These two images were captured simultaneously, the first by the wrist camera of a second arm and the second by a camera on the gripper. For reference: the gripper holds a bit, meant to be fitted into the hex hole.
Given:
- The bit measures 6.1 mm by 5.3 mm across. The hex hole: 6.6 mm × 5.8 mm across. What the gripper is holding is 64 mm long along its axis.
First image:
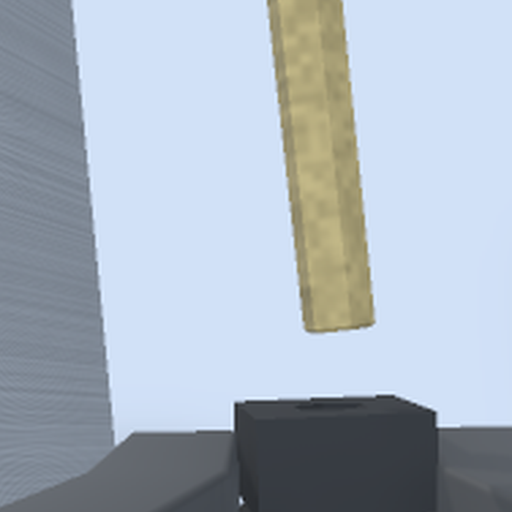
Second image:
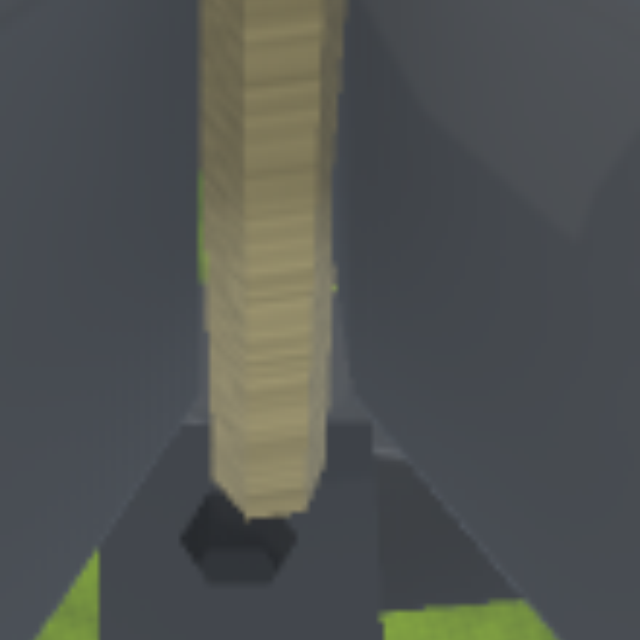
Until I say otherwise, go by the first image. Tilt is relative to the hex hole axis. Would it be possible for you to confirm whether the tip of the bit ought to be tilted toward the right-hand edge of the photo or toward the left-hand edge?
It ought to be tilted toward the left-hand edge.

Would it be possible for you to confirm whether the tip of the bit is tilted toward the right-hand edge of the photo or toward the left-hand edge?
It is tilted toward the right-hand edge.

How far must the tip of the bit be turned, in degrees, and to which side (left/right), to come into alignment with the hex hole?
5 degrees, left

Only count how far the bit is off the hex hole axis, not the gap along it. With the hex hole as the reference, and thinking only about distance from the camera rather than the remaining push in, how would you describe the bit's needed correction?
Further from the camera

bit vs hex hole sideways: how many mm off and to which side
1.0 mm, right
